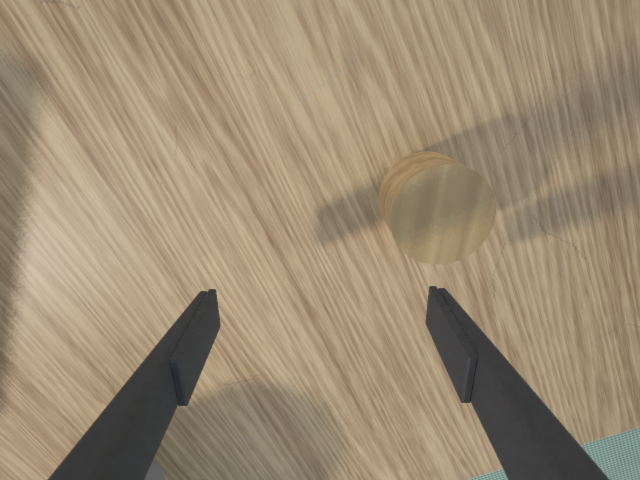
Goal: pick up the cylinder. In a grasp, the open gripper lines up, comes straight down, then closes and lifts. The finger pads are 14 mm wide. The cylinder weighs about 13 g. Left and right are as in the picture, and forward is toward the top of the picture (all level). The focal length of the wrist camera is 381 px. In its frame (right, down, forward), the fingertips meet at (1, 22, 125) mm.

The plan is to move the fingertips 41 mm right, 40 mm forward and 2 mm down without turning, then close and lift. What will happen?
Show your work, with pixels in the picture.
Open fingertips: (345, 184) and (579, 181)
Their height above the table: 31 mm
Way in: clear.
Between the pads: nothing. They close 6 mm short of it.
Answer: The fingers miss it, and close on air.
